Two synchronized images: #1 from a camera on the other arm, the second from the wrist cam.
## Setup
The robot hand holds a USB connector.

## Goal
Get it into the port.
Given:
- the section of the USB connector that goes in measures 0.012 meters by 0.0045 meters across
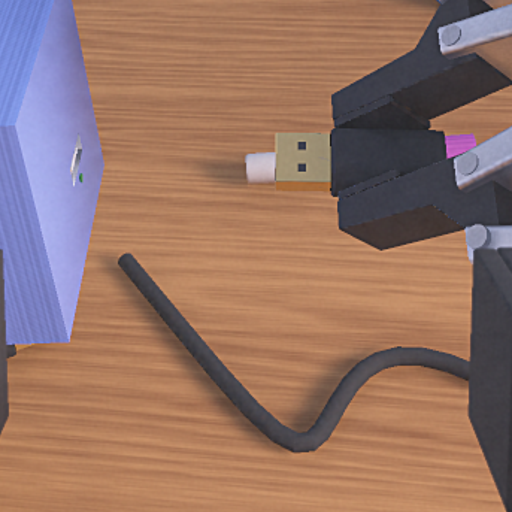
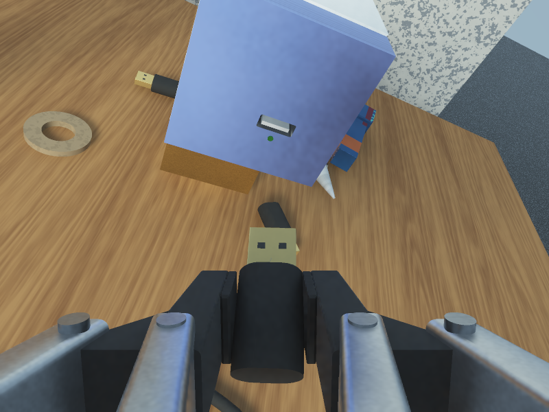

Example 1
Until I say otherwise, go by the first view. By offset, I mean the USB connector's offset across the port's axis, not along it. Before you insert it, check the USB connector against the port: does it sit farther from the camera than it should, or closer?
Farther
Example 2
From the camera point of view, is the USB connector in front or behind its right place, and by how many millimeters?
Behind, 2.4 mm
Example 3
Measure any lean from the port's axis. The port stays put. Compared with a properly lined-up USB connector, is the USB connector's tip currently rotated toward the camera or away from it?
The tip is rotated 3° toward the camera.
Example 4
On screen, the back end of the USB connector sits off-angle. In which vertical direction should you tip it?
Up
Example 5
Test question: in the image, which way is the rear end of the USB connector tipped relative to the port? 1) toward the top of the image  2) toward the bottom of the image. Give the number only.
2
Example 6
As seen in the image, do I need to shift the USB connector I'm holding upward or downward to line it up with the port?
upward
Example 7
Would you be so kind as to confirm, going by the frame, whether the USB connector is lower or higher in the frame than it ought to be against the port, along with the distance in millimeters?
Lower, 2.5 mm
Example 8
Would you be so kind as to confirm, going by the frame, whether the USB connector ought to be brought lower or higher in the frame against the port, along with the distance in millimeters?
Higher, 2.5 mm
